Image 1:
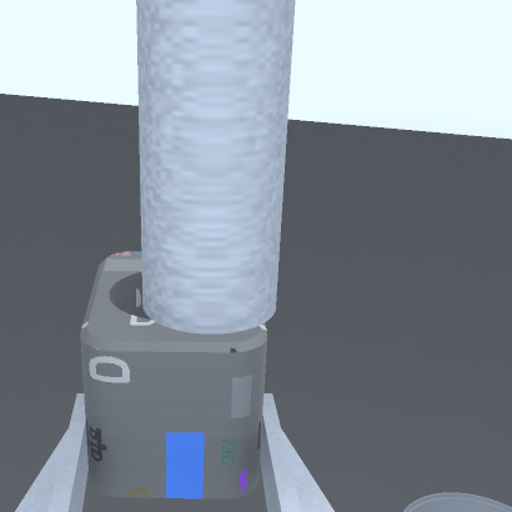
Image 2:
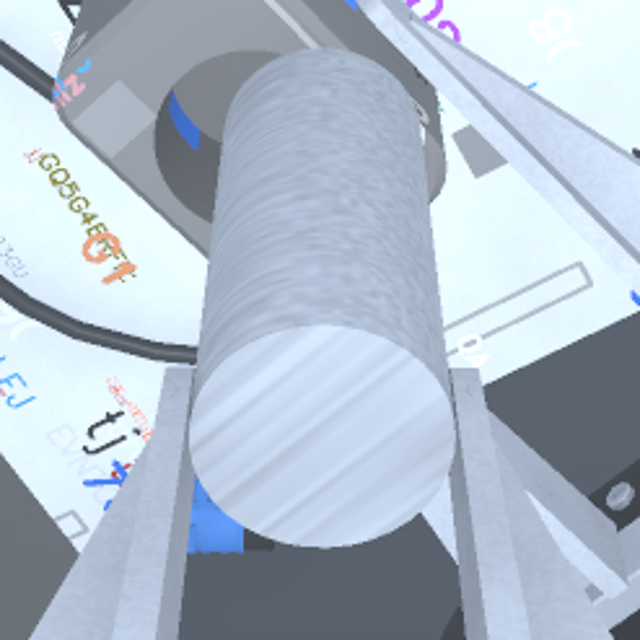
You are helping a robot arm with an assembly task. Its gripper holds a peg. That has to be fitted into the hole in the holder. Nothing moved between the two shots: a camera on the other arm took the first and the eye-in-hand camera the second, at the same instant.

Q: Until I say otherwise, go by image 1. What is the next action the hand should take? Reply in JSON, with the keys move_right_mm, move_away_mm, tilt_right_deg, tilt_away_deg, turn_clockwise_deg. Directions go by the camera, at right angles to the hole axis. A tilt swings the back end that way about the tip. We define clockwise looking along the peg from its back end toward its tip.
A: {"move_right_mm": -6.3, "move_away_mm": 5.3, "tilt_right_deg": 0, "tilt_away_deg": 0, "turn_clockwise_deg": 0}
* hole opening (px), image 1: [174, 292]
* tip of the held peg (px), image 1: [209, 304]
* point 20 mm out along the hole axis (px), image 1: [174, 185]
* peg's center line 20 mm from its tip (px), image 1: [211, 194]
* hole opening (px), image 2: [253, 144]
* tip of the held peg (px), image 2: [322, 141]
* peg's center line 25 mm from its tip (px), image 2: [322, 237]
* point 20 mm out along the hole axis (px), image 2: [247, 219]
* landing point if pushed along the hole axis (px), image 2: [322, 140]
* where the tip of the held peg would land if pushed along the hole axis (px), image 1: [209, 305]
